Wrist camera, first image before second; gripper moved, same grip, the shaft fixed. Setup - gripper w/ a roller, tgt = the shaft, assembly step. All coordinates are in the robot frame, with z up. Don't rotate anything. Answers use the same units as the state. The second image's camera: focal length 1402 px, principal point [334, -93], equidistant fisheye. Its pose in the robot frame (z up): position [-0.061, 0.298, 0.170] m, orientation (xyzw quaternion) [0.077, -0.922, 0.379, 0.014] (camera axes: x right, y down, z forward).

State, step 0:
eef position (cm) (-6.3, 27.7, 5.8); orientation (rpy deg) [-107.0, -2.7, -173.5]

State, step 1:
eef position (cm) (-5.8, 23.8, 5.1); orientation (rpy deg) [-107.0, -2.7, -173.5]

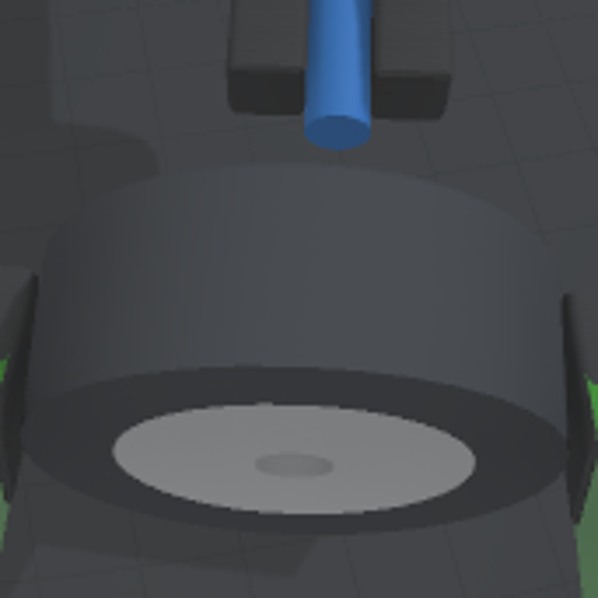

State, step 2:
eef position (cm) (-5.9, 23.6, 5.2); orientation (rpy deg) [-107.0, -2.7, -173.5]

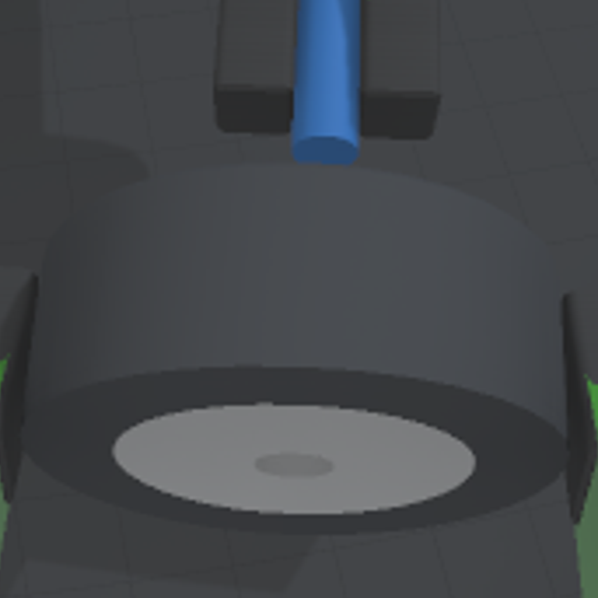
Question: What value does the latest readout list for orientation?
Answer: [-107.0, -2.7, -173.5]
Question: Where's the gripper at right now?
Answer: (-5.9, 23.6, 5.2)
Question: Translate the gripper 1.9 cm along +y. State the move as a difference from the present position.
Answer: (0.0, 1.9, 0.0)
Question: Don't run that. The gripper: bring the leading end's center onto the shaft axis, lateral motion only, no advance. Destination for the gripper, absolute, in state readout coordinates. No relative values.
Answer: (-6.1, 23.5, 4.8)
